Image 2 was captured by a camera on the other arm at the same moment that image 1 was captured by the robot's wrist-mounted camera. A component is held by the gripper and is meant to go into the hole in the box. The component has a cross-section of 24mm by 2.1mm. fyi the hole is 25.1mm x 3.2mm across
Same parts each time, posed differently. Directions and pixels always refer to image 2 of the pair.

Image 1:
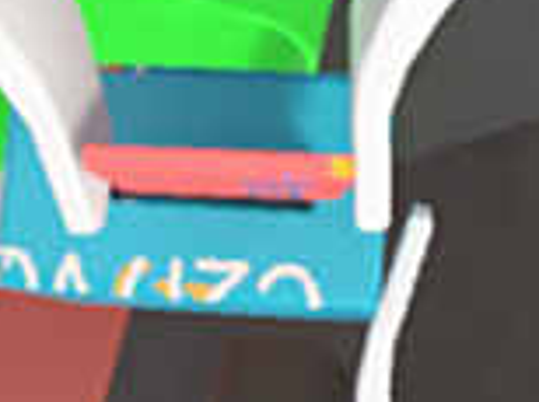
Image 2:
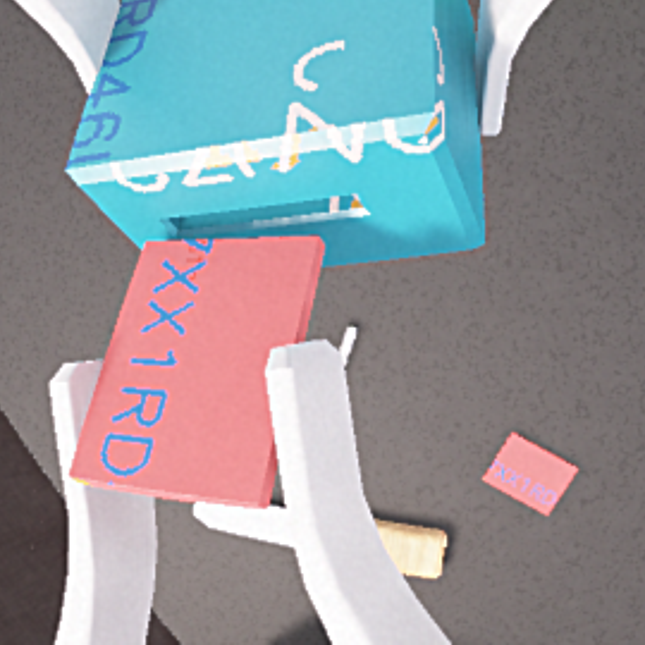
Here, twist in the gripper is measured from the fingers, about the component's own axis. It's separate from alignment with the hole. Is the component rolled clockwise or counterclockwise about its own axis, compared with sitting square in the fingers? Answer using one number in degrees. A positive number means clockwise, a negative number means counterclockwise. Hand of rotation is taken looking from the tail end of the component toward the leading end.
3
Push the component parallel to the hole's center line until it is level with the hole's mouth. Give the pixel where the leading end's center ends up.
(234, 221)

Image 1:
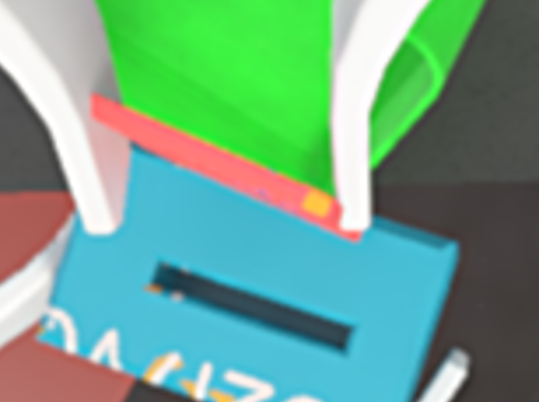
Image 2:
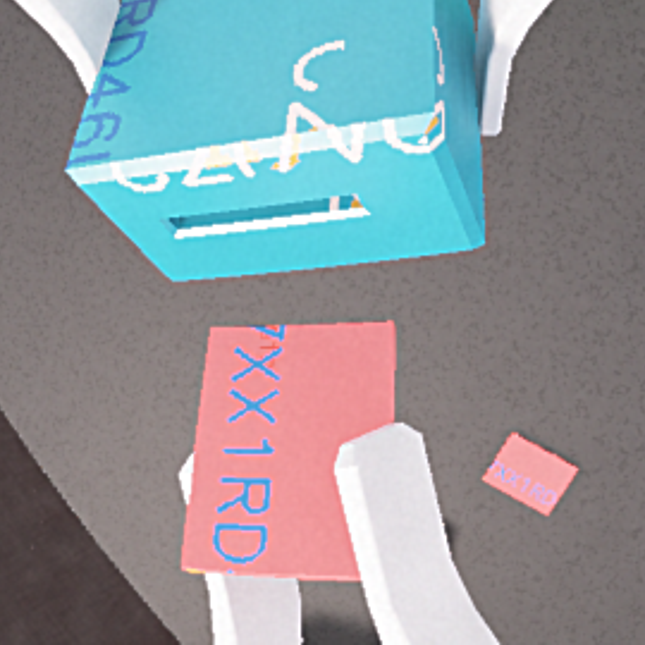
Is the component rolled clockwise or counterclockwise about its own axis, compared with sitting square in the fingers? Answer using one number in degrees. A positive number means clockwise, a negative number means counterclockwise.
25
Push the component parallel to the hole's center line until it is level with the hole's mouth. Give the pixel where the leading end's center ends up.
(306, 268)

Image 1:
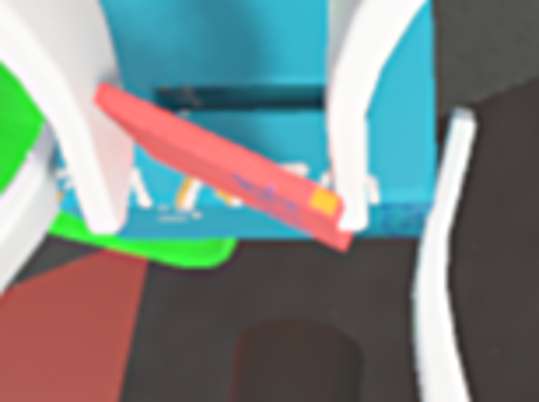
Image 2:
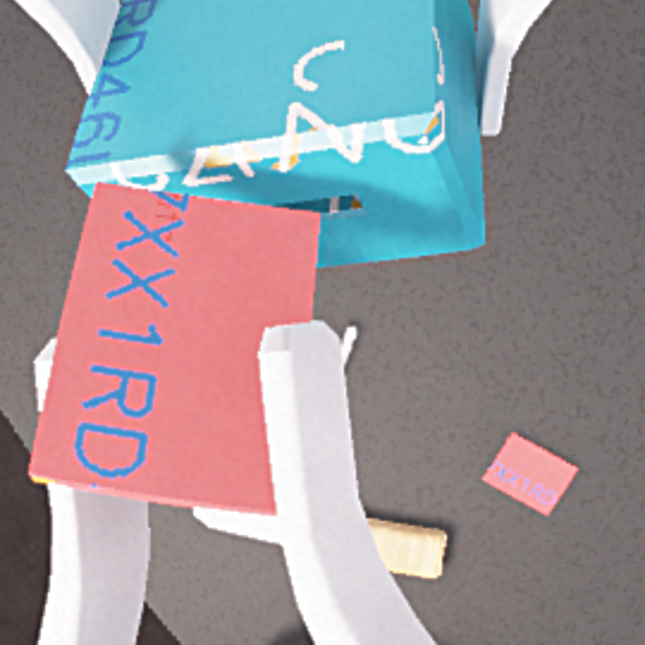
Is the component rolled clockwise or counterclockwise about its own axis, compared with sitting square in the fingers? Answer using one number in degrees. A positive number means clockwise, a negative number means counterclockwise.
26
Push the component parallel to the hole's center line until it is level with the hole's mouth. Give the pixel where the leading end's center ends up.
(215, 156)

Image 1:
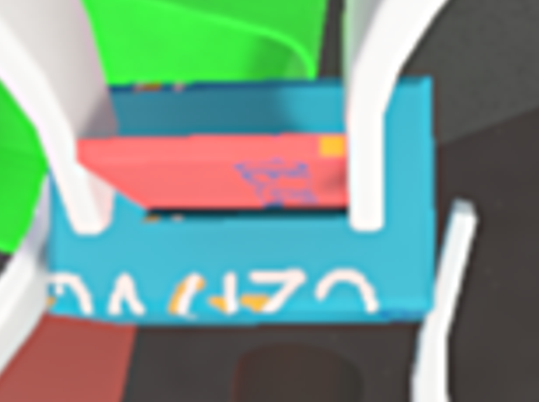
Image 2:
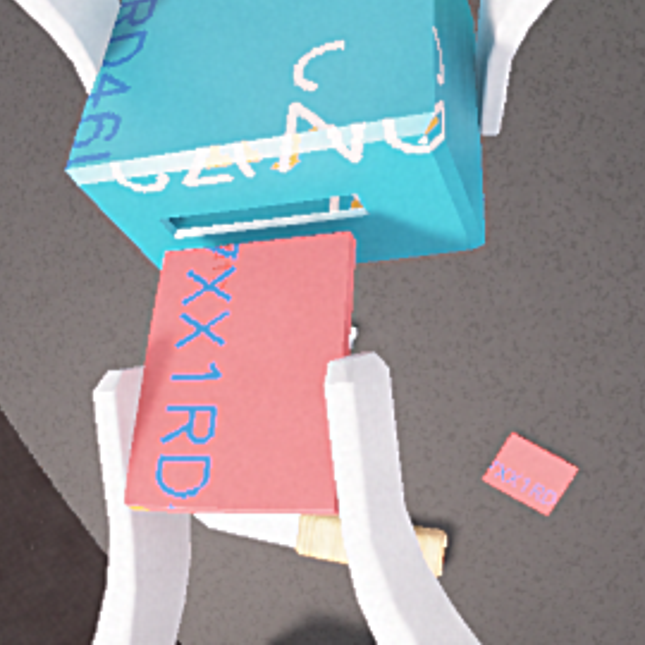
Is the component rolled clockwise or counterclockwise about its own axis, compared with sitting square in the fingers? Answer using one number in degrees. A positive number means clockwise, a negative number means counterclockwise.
0
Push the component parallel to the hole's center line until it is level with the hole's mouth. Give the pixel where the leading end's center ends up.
(260, 217)
